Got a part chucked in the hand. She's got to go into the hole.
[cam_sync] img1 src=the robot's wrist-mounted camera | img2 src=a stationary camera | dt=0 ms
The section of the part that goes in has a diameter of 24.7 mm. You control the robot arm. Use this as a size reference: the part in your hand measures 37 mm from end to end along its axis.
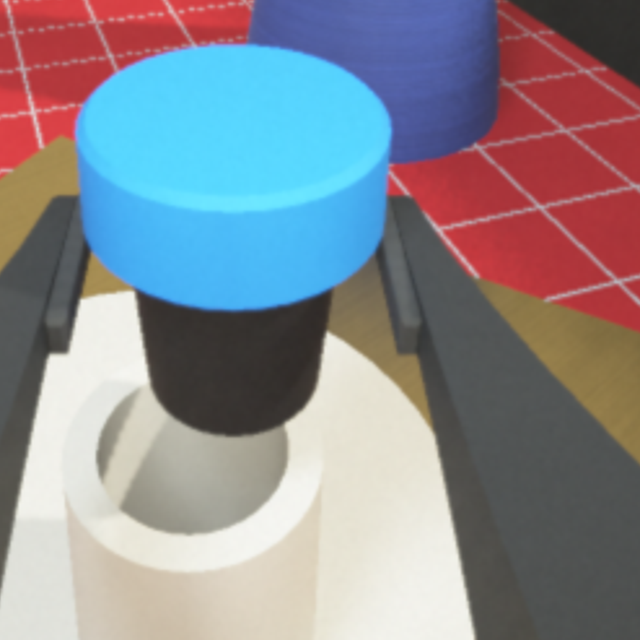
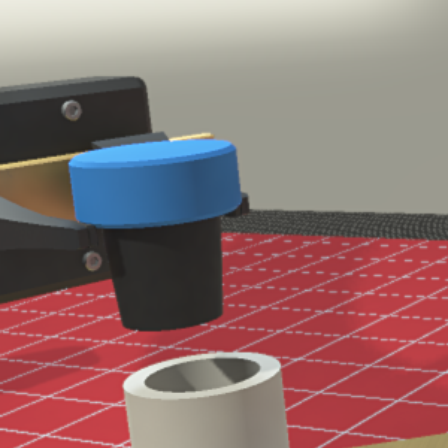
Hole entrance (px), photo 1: (193, 445)
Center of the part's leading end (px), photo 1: (233, 365)
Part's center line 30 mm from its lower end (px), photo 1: (233, 161)
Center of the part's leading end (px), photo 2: (173, 317)
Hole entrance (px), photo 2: (202, 374)
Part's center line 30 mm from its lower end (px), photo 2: (156, 181)
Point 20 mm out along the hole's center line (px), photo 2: (192, 286)
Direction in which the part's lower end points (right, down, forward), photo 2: [0.07, 0.98, 0.21]
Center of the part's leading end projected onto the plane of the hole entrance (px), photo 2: (180, 380)
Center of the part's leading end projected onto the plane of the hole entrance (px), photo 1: (233, 448)
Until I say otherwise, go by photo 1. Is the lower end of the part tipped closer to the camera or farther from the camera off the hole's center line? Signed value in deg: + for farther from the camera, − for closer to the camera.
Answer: 0
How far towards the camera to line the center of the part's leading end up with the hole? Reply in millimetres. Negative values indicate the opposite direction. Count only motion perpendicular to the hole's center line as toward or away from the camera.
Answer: -0.6
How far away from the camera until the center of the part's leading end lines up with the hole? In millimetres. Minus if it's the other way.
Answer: 0.6
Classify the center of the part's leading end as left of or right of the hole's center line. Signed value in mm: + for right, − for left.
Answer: 5.4
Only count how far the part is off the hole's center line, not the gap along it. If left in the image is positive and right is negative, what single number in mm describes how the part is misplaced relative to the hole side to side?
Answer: -5.4 mm
